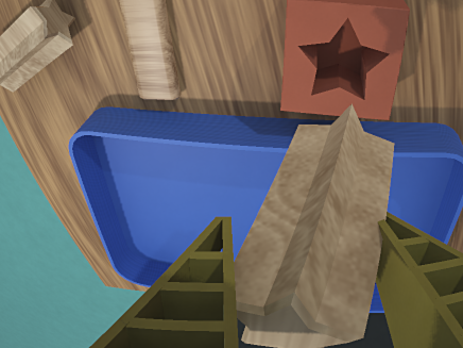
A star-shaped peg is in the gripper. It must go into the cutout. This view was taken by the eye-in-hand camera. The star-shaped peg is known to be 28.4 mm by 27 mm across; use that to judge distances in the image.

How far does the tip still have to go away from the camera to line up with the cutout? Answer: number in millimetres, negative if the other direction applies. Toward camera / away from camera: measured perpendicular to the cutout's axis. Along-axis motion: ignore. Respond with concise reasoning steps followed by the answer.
Tip at (344, 144), cutout at (342, 63)
Gap along the axis ≈ 44.2 mm
Pushed straight in, it lands at (340, 75)
Its miss has a component of 11.6 px away from the camera
Scale that way ≈ 2.33 px/mm
Offset = 11.6 / 2.33 = 5.0 mm
So: -5.0
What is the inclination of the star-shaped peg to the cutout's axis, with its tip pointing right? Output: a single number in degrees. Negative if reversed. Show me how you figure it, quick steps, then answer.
Tip at (344, 144)
50 mm back along its center line: (301, 285)
If it were straight, that would be at (346, 288)
The difference has a component of 45.1 px left
At about 4.89 px/mm, that's 45.1 / 4.89 = 9.2 mm
Its tail end leans asin(9.2 / 50) = 11° that way, so its tip points right
So: 11
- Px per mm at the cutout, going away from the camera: 2.4
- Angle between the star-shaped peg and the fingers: 25°
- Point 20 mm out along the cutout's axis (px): (345, 89)
